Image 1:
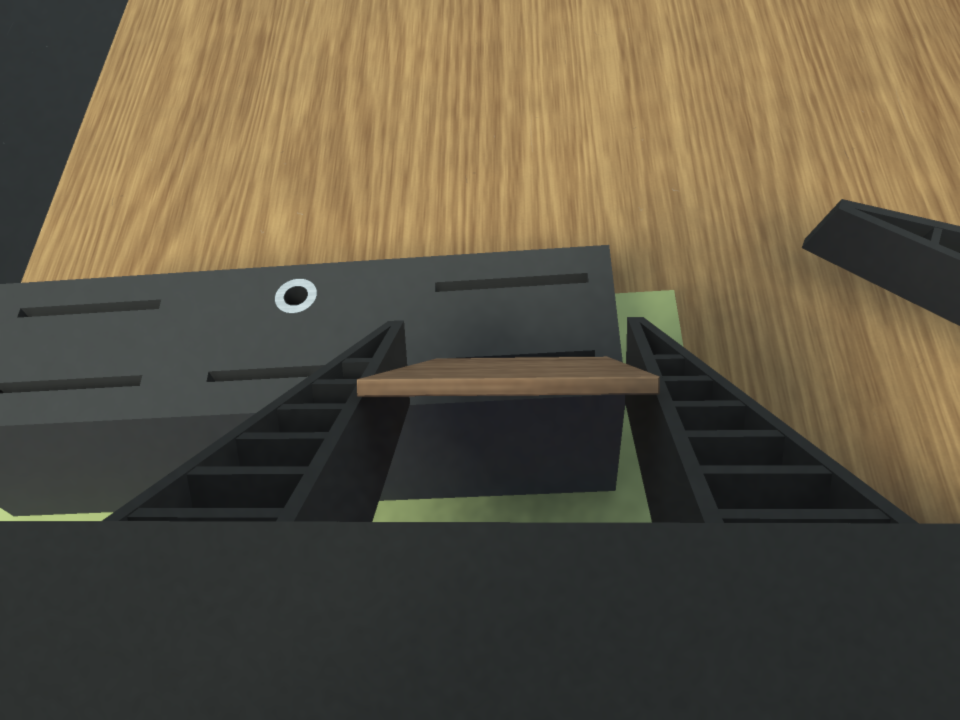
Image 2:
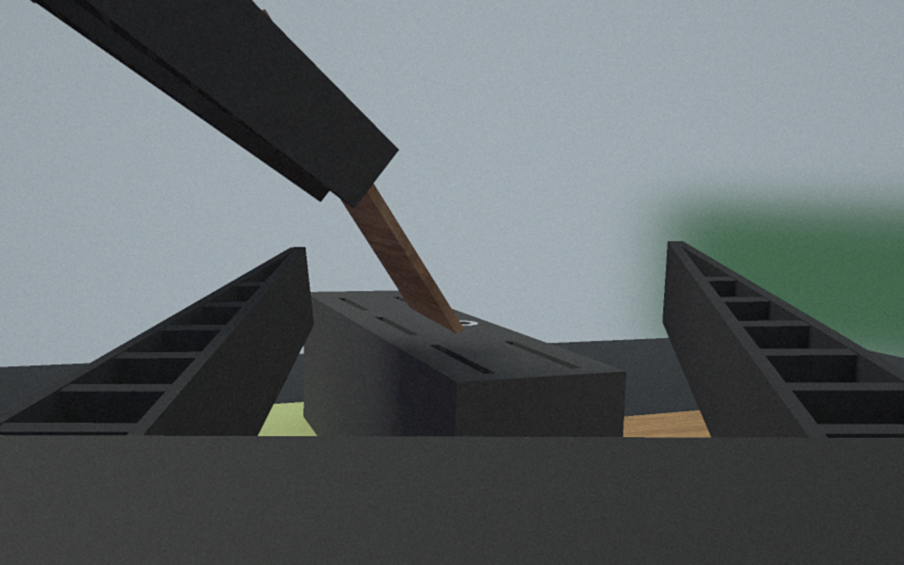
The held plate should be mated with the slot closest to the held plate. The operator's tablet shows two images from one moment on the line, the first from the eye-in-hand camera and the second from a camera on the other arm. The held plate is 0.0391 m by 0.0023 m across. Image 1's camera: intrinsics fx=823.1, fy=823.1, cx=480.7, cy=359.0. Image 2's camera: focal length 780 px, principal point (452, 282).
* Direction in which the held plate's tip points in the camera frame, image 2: [0.50, 0.82, 0.29]
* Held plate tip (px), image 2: (434, 317)
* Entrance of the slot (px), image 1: (513, 360)
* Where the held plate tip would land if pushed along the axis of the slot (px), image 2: (433, 360)
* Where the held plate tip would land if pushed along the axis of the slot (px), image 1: (523, 387)
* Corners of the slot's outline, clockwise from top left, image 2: (428, 344), (438, 344), (495, 373), (483, 373)
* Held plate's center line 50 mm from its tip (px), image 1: (514, 373)
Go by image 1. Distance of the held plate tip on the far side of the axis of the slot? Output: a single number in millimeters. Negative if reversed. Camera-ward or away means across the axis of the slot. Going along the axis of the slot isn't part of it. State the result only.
-8.0
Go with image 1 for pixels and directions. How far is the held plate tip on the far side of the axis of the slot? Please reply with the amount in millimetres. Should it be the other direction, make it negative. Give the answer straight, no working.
-8.0
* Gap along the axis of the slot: 11.3 mm
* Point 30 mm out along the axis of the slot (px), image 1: (505, 285)
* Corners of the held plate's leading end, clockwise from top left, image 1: (435, 358), (607, 356), (607, 366), (435, 368)
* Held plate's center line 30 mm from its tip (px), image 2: (373, 220)
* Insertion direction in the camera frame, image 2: [-0.02, 0.99, 0.10]
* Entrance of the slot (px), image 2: (459, 357)
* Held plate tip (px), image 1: (520, 362)
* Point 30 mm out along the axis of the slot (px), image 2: (462, 244)
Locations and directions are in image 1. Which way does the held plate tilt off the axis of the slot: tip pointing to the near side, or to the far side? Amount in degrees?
Far side, 34 deg
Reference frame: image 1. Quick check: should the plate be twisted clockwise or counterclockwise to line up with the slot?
counterclockwise
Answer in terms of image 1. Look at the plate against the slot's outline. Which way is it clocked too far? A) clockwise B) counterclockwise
A
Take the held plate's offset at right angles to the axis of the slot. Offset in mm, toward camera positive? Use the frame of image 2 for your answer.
4.9 mm
